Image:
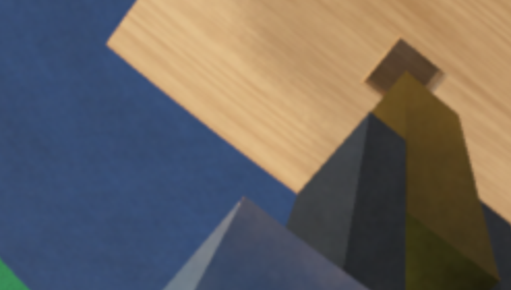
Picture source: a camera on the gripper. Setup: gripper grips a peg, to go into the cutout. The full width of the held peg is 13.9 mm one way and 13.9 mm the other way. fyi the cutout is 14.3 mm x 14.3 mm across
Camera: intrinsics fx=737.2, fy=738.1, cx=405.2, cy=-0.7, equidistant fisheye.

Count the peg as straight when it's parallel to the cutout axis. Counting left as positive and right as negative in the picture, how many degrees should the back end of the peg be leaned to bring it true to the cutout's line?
-3°

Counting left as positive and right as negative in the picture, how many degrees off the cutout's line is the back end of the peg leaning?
3°

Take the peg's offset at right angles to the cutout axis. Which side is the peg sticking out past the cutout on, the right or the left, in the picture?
left

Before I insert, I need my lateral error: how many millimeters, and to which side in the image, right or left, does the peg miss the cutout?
1.0 mm, left

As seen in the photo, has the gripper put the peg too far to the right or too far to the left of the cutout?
It has put it too far to the left.
